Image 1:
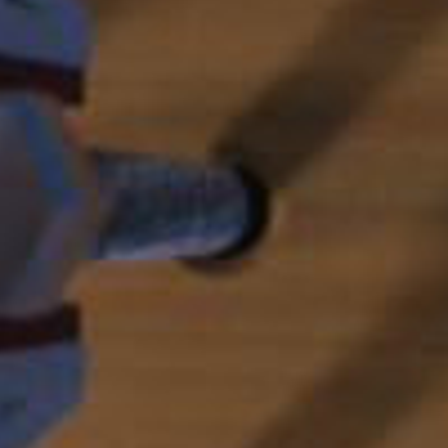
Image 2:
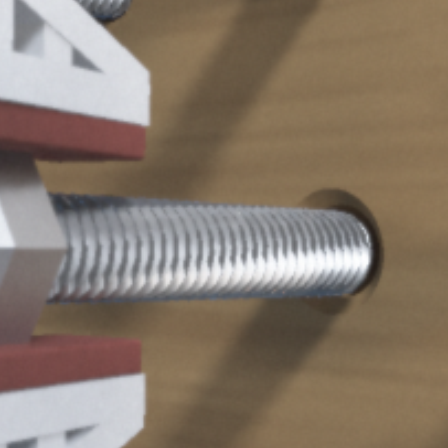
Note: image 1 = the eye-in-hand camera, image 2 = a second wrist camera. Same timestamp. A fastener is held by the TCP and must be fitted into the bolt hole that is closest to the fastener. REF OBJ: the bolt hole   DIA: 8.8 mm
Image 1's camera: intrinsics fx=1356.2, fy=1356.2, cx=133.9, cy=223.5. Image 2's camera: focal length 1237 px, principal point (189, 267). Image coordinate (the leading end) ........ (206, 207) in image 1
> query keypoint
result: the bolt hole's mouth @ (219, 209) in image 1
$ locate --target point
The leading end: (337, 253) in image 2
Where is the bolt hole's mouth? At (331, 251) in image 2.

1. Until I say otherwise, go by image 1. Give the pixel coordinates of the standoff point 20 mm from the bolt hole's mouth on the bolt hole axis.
(157, 188)
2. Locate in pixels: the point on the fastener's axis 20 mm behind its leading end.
(125, 205)
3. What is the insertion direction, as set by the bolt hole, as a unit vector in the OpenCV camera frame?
[0.29, 0.06, 0.96]
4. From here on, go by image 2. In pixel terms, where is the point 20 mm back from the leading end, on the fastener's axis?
(197, 250)
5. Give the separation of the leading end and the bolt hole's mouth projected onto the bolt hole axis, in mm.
0 mm
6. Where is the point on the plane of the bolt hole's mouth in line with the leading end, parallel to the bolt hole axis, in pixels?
(340, 253)
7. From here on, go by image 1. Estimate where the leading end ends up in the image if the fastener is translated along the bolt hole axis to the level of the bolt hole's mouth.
(207, 207)
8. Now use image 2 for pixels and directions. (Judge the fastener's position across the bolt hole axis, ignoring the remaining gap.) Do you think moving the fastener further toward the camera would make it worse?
Yes
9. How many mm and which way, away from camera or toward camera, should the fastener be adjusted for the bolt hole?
1 mm away from the camera.
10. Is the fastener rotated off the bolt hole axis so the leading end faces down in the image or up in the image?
down
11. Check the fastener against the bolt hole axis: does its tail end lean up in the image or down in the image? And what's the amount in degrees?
up, 4°
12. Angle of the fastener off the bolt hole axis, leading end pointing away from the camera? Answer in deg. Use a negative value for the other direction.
+4
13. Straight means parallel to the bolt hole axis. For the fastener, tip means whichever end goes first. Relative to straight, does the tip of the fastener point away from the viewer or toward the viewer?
away
